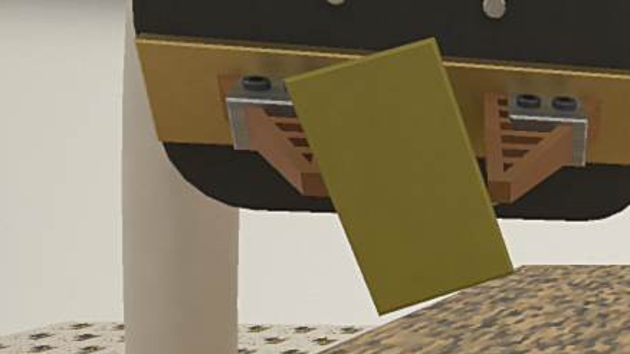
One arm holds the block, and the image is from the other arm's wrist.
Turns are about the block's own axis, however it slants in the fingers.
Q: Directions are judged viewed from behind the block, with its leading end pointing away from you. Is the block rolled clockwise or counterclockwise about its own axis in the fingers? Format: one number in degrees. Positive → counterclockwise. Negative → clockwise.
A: -19
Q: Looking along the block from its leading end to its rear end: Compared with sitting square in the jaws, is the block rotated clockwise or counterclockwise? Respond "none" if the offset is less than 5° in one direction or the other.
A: counterclockwise
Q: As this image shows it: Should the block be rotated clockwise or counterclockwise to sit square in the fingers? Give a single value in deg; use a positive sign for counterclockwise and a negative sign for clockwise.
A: -19
